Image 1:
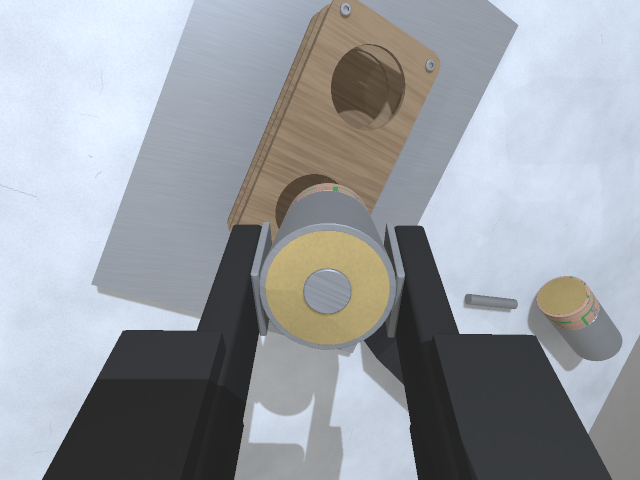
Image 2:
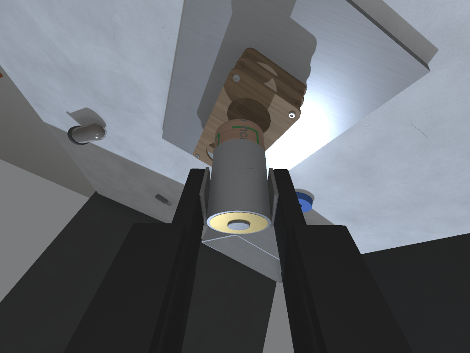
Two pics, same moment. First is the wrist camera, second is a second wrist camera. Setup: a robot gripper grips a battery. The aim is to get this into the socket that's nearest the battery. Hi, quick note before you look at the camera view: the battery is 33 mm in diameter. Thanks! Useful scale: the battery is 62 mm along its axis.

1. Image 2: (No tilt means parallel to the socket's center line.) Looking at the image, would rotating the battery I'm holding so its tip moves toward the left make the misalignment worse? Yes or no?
Yes
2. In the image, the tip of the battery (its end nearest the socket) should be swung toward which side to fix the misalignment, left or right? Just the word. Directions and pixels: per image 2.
right
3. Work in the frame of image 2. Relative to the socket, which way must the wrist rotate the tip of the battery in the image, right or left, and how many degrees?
Right, 17.5 degrees
